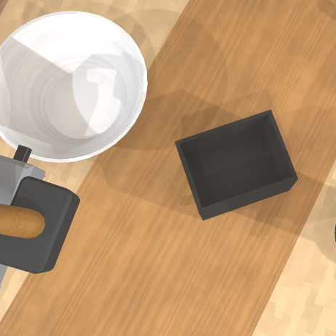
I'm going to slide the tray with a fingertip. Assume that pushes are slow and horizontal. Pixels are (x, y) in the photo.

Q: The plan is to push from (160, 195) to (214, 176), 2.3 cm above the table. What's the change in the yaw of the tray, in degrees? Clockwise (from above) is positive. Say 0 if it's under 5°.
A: 0
